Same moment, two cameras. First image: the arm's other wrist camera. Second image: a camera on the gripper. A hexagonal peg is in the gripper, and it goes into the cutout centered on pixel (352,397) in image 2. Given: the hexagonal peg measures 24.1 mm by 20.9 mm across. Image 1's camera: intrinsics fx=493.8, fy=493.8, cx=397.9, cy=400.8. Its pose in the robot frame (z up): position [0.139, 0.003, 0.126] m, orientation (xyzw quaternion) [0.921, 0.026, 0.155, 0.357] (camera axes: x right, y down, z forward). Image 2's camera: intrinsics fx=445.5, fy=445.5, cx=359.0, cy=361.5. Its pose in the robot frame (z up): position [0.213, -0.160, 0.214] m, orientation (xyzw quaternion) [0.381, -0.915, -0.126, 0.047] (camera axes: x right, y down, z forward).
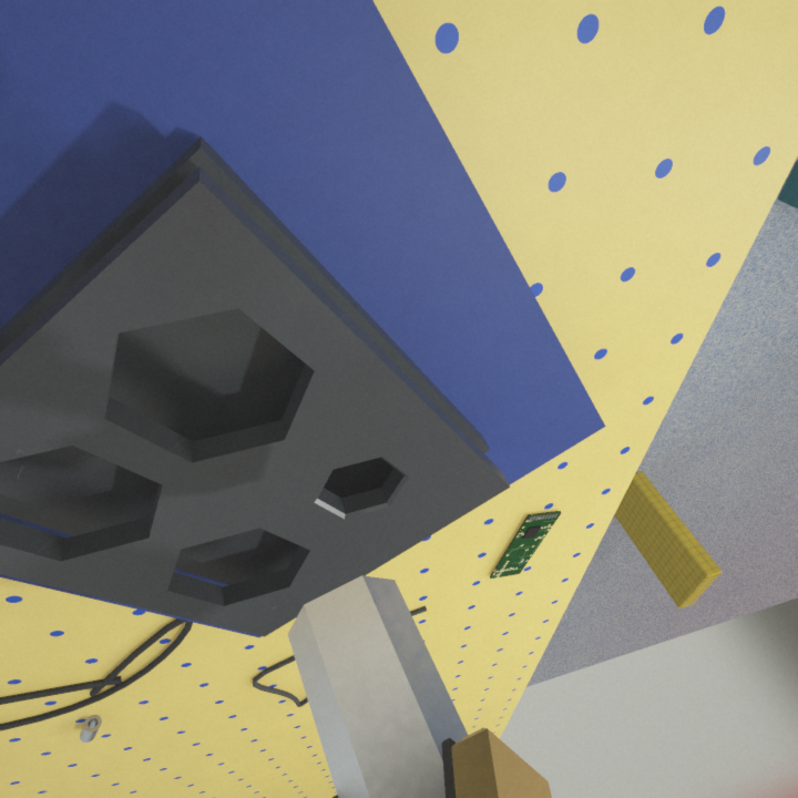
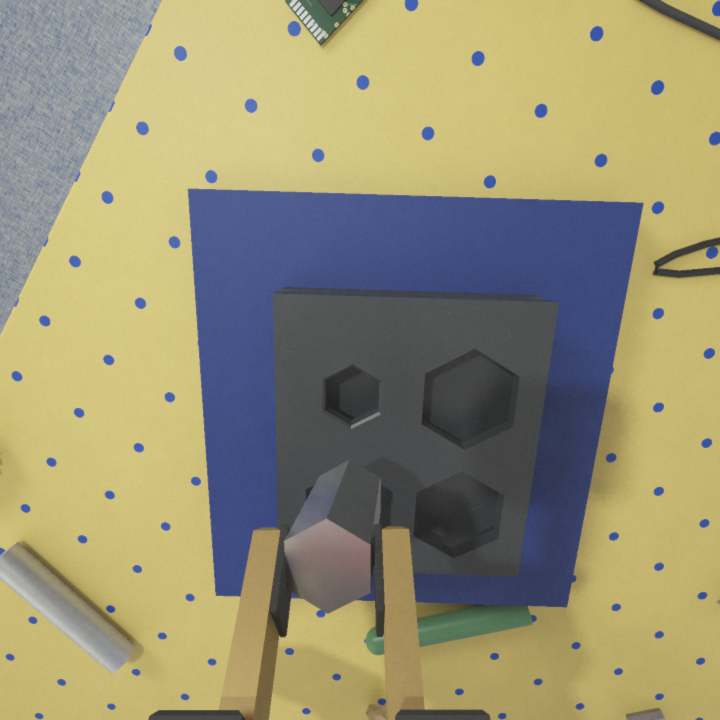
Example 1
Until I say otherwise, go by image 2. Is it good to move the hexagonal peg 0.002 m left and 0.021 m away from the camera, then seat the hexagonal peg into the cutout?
Not yet. That move goes the wrong way. Tilt the hexagonal peg's back end 6° right and 10° away from the camera, pivoting on its tip. Turn it 3° clockwise, as seen from its back end. Shift the hexagonal peg 0.002 m left and 0.021 m towards the camera. Then guide it straight in.
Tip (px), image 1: [342, 606]
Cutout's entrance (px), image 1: [362, 489]
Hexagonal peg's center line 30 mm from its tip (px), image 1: [405, 768]
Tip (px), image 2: [349, 493]
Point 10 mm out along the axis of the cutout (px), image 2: [351, 405]
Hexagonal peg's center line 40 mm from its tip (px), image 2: [330, 554]
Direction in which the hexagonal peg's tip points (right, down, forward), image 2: [0.10, -0.09, 0.99]
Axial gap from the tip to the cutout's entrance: 0.040 m
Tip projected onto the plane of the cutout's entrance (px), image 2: [352, 442]
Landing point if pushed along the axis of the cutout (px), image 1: [314, 462]
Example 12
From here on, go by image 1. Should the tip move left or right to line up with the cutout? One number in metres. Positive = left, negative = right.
-0.011
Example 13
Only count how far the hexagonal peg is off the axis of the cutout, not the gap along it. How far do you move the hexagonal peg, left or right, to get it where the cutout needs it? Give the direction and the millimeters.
11 mm right
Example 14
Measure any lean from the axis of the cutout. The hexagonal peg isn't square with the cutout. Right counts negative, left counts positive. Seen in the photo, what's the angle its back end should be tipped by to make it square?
10°
